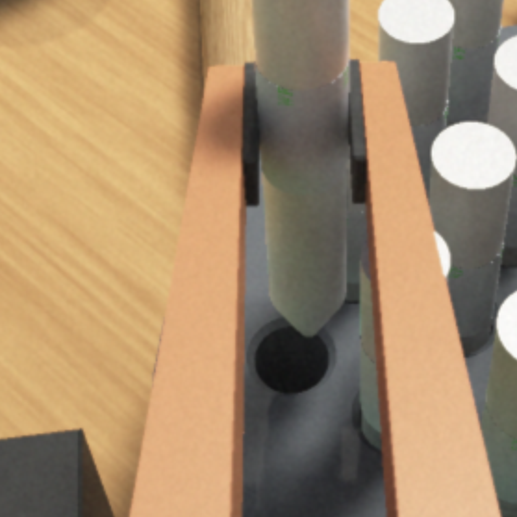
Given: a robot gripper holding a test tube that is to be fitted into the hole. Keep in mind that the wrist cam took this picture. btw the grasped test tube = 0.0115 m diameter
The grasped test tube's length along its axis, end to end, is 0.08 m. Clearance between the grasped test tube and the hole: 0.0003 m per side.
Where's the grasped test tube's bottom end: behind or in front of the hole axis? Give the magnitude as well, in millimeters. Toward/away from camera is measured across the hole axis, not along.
in front, 0.5 mm

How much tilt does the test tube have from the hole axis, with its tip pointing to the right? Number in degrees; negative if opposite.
-1.2

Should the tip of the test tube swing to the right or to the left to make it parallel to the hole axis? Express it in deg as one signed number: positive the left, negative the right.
-1.2

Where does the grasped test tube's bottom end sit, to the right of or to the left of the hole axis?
right

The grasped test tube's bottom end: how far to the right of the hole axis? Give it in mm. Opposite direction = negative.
3.0

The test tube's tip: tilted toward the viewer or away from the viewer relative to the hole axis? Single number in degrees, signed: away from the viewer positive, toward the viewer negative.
-3.2

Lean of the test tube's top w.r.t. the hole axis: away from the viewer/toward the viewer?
away

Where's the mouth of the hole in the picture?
(291,355)

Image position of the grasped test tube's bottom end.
(308,328)

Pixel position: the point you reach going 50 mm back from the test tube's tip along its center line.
(303,109)

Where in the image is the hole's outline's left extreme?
(253,358)

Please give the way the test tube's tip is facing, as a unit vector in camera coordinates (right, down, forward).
[0.02, 0.71, 0.70]

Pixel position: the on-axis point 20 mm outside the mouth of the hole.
(285,289)

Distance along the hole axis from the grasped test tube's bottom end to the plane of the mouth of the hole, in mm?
8.9 mm

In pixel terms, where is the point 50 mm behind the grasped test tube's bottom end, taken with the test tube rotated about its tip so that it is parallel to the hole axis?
(296,126)

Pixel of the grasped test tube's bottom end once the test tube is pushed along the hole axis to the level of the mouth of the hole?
(310,357)
